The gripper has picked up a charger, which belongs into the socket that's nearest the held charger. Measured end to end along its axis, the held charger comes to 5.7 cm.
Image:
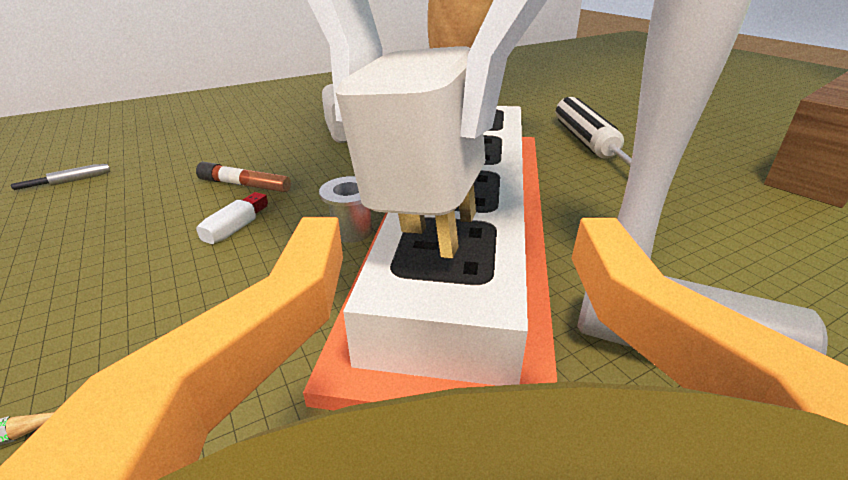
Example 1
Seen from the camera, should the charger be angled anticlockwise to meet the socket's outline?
Yes
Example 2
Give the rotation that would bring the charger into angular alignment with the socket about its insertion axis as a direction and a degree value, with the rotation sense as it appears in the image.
anticlockwise 11 deg
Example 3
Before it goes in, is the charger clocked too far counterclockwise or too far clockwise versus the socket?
clockwise
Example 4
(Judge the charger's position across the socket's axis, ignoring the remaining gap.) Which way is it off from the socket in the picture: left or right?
Left
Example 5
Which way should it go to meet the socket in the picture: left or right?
Right
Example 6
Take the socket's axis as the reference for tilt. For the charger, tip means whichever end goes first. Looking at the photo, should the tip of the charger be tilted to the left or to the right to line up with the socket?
To the left.
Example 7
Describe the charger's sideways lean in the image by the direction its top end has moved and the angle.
Left, 7°
